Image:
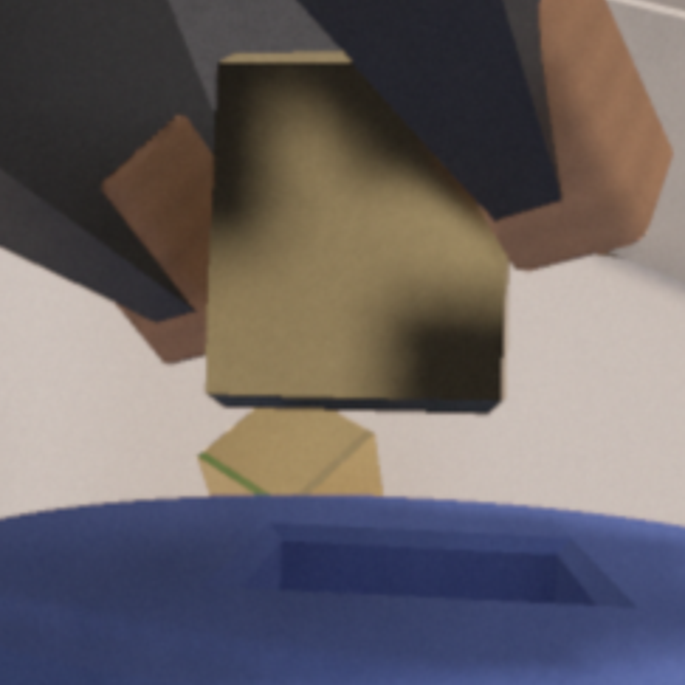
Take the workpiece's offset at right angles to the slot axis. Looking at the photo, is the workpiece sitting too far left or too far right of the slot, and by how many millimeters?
Too far left, 4 mm
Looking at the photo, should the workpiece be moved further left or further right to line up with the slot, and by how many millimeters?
Further right, 4 mm
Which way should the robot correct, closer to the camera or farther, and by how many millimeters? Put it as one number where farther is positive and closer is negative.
+2 mm
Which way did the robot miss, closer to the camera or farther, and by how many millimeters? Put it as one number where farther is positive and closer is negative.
-2 mm
